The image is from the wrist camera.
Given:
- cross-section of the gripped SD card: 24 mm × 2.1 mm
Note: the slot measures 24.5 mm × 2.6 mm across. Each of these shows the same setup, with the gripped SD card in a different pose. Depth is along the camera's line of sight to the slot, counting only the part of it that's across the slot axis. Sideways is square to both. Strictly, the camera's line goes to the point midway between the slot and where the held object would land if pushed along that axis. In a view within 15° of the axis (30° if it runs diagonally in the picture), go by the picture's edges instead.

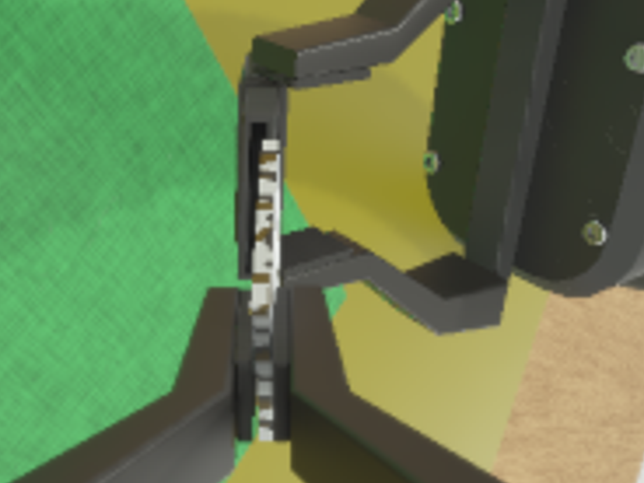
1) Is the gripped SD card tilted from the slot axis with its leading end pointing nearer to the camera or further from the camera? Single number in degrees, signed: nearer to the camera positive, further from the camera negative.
14.8
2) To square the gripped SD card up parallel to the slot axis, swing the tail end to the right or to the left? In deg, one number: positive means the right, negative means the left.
-1.5
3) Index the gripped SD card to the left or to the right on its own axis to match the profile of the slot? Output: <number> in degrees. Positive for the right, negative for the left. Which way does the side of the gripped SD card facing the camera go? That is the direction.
3.4
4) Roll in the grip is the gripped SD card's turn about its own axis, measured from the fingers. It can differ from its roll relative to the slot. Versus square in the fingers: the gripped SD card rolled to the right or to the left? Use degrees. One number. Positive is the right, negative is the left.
-0.3
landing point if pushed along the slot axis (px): [273, 198]
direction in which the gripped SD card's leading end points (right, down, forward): [0.02, -0.68, 0.74]

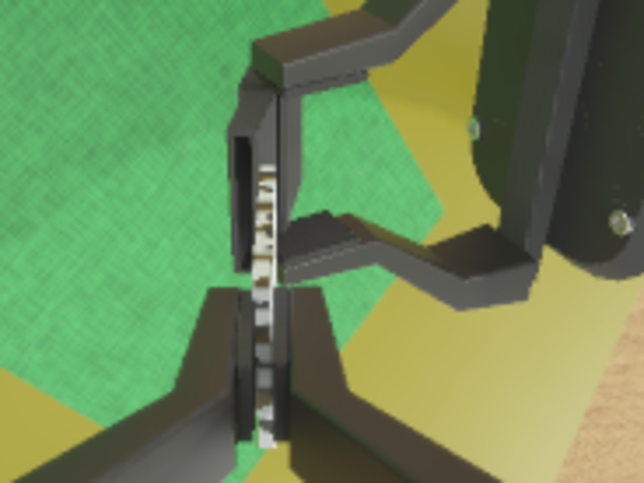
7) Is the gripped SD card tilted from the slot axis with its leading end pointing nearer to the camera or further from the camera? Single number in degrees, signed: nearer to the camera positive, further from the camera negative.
-9.9
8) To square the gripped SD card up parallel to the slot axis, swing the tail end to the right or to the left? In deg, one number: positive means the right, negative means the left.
-7.2
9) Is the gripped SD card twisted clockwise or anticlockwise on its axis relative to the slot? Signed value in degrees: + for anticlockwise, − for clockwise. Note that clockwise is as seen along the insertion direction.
1.1
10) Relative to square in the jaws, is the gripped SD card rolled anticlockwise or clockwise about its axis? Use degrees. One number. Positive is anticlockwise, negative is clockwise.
0.0
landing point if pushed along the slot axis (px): [278, 213]
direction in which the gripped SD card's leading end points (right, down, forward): [0.00, -0.49, 0.87]

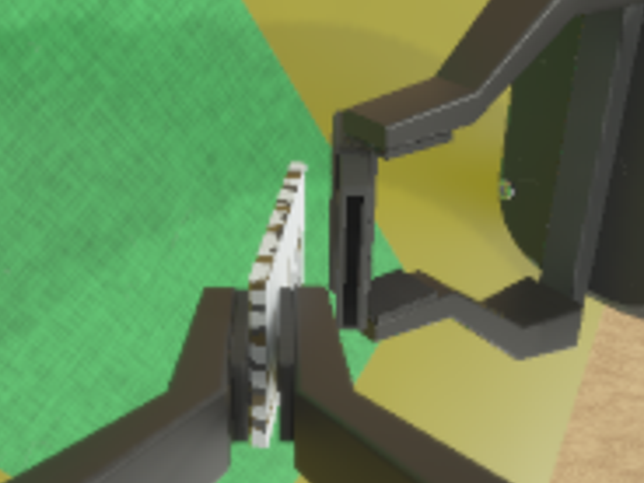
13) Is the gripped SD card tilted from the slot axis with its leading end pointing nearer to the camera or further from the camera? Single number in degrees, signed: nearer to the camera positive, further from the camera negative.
0.9
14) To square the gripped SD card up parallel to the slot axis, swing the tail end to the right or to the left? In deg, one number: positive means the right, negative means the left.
4.9
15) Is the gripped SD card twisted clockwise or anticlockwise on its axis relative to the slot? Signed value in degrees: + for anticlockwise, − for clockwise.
-1.4
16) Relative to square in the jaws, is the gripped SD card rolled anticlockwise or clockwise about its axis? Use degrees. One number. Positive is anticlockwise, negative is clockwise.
-1.3
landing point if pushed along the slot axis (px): [299, 209]
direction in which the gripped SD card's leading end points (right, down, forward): [0.15, -0.50, 0.85]

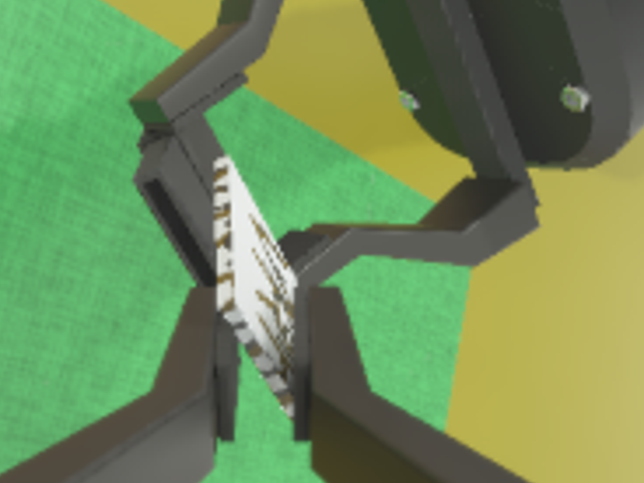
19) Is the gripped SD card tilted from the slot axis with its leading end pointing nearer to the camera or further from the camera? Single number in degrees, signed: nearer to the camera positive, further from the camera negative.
6.5
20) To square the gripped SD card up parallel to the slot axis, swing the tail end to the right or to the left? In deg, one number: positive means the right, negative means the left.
-5.7
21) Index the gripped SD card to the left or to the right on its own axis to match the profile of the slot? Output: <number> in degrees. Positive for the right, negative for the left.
-2.0
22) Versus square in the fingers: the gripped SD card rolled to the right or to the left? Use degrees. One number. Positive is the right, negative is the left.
-22.8
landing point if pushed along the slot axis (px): [257, 217]
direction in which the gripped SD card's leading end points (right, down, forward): [-0.08, -0.59, 0.80]

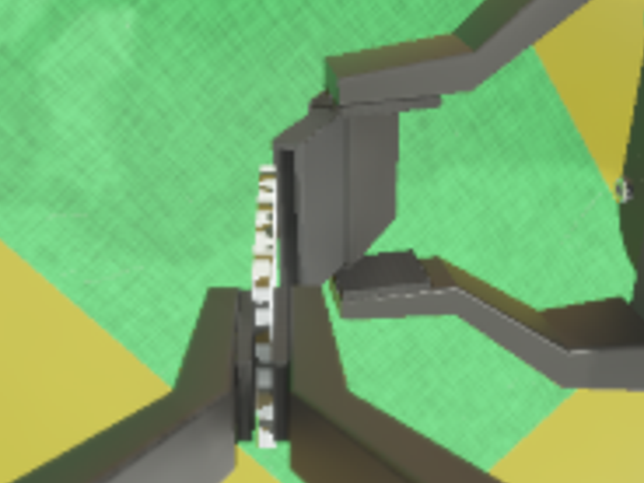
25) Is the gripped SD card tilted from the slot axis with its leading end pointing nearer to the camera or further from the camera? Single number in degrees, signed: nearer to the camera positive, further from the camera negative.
-22.4
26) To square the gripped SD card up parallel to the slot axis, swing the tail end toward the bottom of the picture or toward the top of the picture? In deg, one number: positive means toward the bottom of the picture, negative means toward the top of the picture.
-19.3
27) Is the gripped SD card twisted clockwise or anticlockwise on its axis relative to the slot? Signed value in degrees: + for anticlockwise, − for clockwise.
-1.6
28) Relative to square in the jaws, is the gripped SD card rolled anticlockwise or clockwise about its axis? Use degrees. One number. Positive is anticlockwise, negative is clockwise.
0.0
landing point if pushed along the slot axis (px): [281, 230]
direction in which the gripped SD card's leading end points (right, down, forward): [0.00, -0.49, 0.87]
